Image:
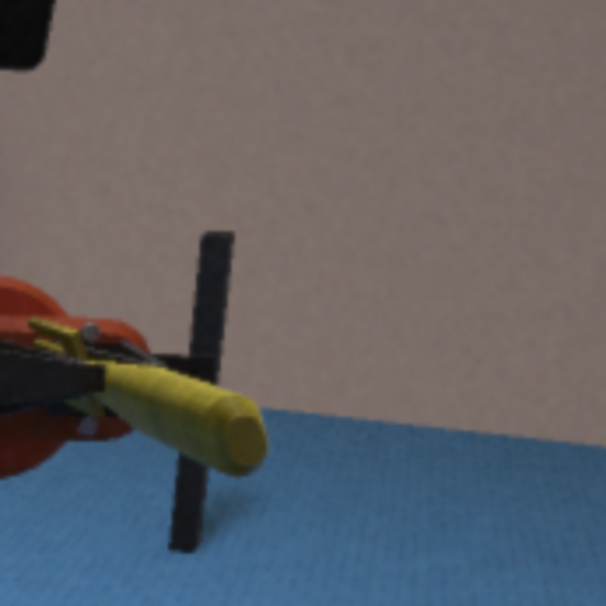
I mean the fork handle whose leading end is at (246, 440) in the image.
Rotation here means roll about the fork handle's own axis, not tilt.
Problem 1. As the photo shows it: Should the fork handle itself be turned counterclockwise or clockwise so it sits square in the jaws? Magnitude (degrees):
21 deg clockwise
